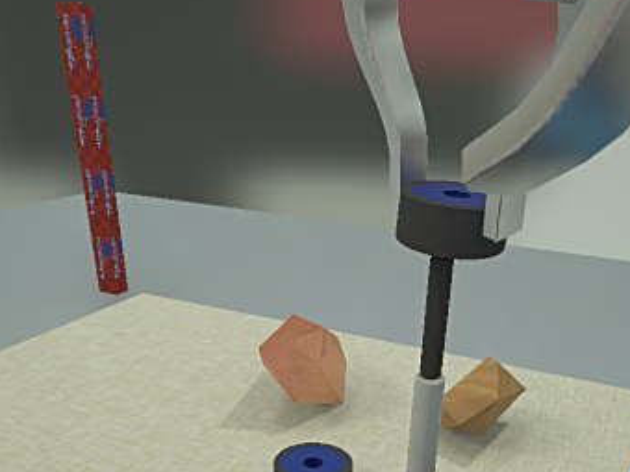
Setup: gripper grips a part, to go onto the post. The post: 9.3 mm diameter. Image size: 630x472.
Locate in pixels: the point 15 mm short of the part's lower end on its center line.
(456, 201)
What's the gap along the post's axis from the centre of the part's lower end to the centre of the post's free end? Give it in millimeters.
6.4 mm
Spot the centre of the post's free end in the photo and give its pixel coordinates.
(442, 255)
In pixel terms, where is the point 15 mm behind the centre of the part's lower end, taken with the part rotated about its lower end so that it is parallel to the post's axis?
(453, 201)
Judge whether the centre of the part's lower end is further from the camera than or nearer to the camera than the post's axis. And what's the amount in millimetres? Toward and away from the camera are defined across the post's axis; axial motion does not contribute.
Hard to tell from this view: probably between 12.0 mm nearer and 0.0 mm. A closer look or another angle would help.
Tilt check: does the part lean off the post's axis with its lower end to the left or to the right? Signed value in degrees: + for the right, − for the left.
-3
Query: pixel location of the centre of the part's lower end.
(449, 242)
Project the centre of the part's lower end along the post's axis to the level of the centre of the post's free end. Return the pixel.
(447, 259)
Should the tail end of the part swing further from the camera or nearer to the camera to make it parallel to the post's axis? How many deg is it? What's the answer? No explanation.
Further, 3 deg
